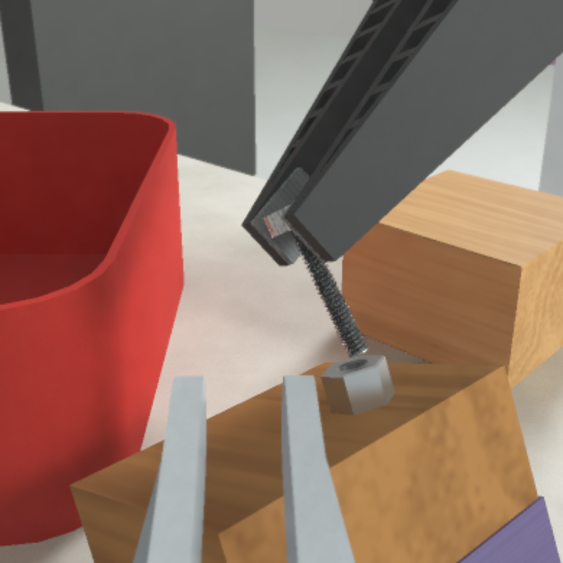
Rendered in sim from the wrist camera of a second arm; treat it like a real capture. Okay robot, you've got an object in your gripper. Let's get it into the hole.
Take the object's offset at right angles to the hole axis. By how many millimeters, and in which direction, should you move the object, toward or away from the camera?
3 mm toward the camera
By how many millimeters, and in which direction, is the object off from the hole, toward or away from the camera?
3 mm away from the camera
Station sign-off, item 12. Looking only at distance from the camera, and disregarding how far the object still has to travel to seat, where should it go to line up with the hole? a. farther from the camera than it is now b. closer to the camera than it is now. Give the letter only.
b
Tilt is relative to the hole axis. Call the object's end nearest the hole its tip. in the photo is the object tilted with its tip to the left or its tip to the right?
right
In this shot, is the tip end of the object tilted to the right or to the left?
It's tilted to the right.
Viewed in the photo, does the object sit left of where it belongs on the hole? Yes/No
No
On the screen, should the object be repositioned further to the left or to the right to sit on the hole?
It should be repositioned further to the left.
